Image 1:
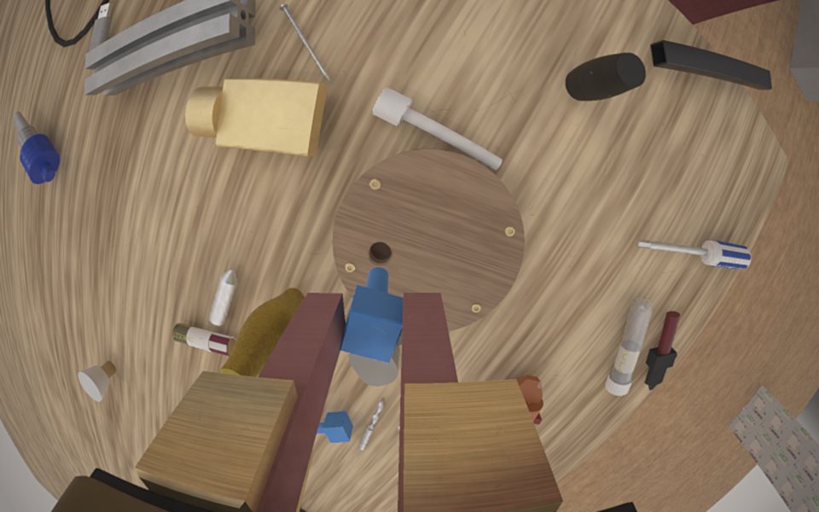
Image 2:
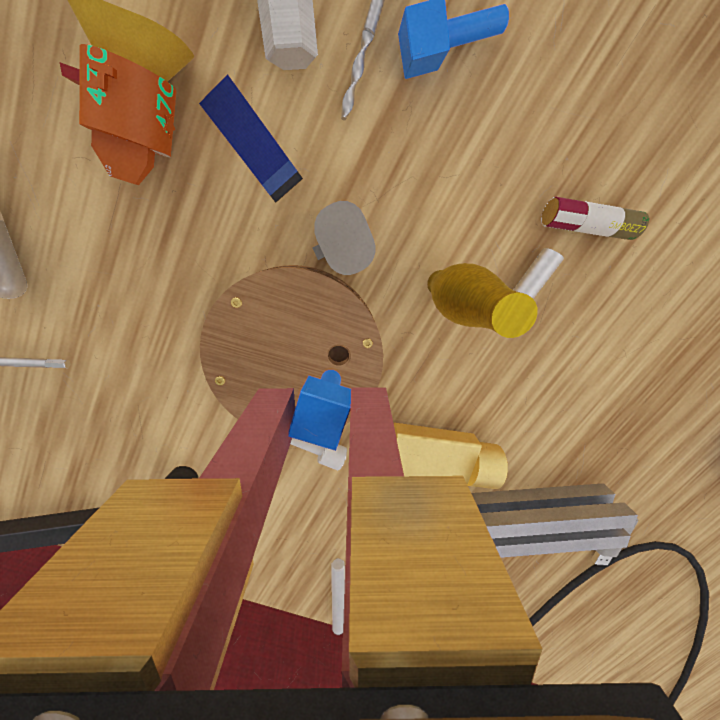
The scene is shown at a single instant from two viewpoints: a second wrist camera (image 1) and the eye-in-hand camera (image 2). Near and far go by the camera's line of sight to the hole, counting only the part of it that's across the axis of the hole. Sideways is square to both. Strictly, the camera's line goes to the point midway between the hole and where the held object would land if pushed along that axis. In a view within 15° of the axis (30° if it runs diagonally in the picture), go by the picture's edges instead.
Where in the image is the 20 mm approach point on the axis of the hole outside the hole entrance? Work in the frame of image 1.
[374, 267]

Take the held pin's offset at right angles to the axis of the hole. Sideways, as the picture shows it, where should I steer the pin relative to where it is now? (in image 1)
Further left

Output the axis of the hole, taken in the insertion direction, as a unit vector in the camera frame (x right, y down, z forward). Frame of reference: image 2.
[-0.05, -0.35, 0.93]

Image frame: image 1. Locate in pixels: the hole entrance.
[379, 253]

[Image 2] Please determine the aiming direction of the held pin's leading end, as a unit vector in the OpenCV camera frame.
[0.01, -0.27, 0.96]

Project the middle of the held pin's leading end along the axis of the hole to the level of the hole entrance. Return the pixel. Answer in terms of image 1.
[385, 253]

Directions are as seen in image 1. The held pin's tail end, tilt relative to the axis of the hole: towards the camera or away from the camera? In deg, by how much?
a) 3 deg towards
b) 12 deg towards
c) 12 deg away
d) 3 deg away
d

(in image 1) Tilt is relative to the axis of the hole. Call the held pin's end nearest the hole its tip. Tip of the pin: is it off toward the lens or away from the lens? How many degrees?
Toward the lens, 3°

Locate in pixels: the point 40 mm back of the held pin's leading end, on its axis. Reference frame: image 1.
[371, 330]

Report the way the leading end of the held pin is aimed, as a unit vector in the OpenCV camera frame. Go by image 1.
[-0.03, -0.42, 0.91]

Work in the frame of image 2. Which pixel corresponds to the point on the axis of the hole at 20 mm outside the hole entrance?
[338, 370]

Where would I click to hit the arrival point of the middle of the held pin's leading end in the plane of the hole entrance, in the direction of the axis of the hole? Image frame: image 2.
[333, 356]

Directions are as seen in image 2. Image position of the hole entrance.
[338, 356]

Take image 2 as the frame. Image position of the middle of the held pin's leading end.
[331, 378]

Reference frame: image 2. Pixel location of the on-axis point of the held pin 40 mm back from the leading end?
[320, 416]

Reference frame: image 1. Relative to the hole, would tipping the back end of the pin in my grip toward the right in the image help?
No

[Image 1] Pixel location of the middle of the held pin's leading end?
[378, 275]
